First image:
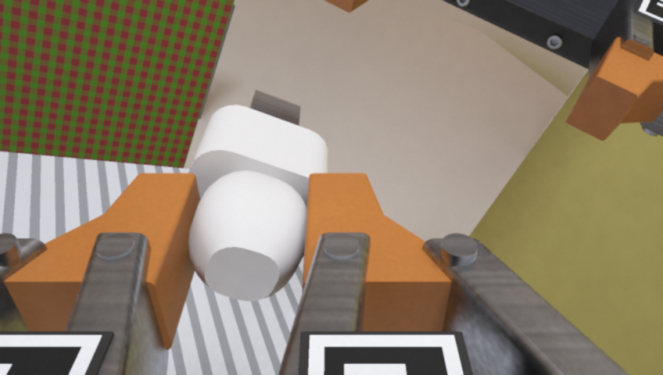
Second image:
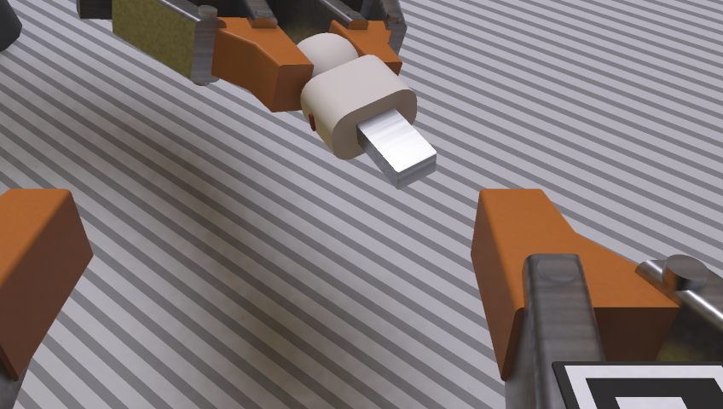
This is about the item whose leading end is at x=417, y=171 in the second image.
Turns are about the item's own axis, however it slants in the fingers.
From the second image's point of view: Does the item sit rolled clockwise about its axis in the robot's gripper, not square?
no

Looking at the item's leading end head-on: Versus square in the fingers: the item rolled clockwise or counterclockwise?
counterclockwise
